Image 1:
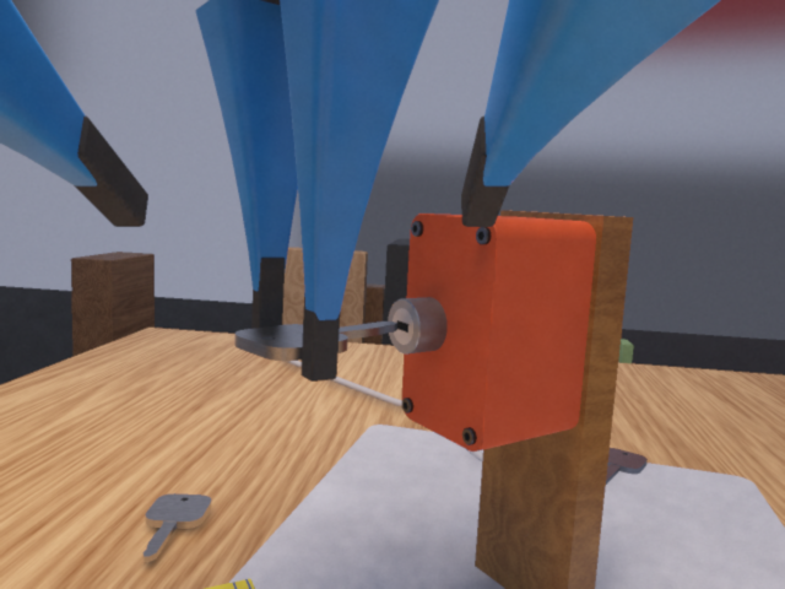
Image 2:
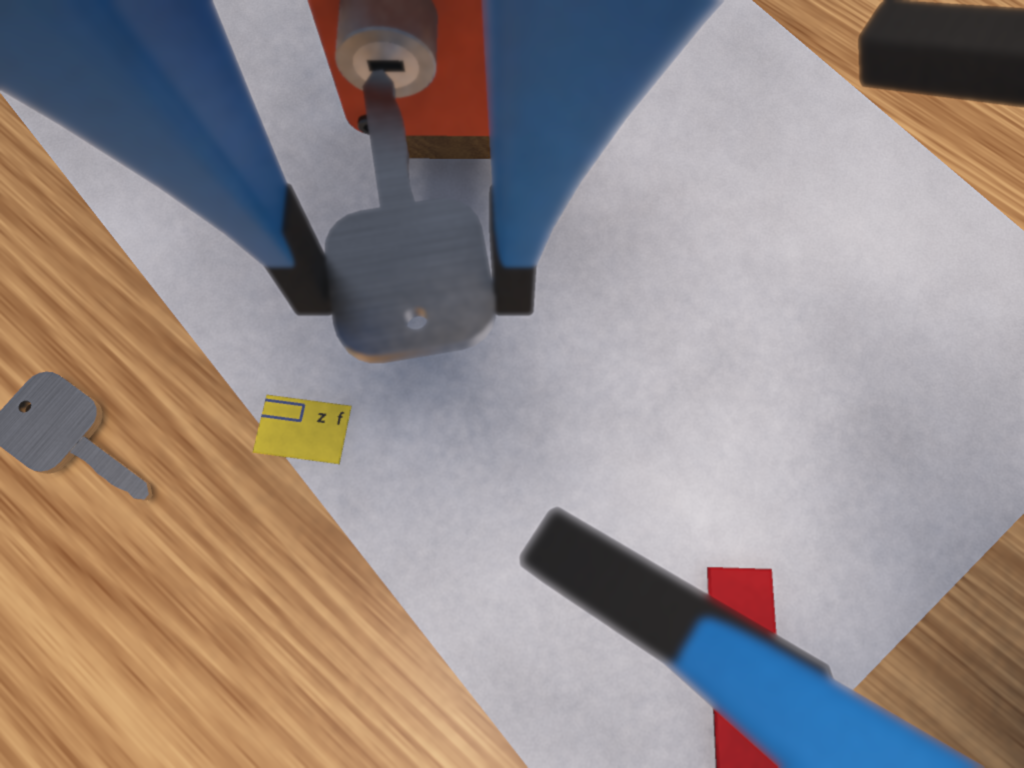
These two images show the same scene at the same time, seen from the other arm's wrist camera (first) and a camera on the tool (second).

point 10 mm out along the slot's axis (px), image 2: (383, 110)
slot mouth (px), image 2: (386, 65)
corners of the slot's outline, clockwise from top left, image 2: (366, 59), (403, 60), (405, 71), (369, 71)
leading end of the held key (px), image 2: (378, 75)
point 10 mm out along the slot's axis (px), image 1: (378, 328)
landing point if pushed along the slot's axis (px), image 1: (400, 325)
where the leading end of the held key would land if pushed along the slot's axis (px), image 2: (379, 65)
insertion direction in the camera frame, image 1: [0.83, -0.04, 0.56]
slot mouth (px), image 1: (402, 326)
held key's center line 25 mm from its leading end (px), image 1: (338, 334)
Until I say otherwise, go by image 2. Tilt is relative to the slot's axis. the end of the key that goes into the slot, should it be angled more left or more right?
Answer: right
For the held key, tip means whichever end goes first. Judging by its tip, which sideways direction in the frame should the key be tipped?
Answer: Right
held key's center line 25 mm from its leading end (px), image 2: (396, 189)
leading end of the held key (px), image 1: (395, 326)
